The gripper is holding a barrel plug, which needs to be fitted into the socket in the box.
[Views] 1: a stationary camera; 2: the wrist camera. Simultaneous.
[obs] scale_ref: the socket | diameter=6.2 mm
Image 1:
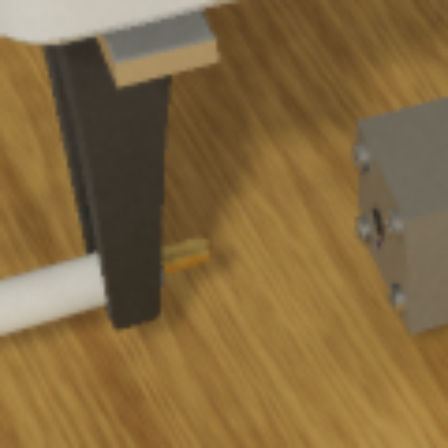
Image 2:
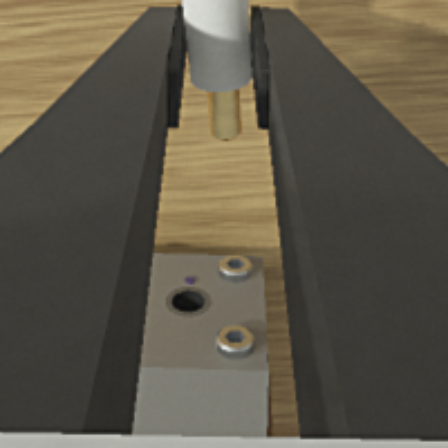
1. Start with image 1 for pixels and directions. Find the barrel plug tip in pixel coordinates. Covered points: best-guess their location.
(208, 247)
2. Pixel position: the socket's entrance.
(378, 222)
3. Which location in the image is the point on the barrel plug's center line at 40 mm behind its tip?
(10, 304)
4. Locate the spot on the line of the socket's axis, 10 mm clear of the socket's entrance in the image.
(331, 236)
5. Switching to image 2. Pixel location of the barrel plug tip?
(226, 134)
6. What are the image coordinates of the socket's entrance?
(188, 301)
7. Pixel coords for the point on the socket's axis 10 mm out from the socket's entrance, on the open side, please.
(188, 254)
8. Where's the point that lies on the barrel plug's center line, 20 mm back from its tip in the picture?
(217, 28)
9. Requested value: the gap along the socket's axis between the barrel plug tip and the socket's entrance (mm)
34 mm
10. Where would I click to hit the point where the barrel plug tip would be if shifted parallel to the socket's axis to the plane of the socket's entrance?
(224, 302)
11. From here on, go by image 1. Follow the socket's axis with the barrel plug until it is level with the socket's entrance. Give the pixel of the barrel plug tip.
(368, 202)
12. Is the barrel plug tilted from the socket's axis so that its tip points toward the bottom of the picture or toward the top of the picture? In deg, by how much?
up, 1°
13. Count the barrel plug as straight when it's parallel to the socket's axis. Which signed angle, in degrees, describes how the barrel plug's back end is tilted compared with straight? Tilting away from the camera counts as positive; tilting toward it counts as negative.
-6°
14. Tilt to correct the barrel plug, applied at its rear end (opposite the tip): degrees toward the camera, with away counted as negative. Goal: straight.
-6°
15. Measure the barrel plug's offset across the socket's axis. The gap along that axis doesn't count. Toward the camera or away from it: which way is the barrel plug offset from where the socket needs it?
Away
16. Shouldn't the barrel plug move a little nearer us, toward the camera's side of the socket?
Yes
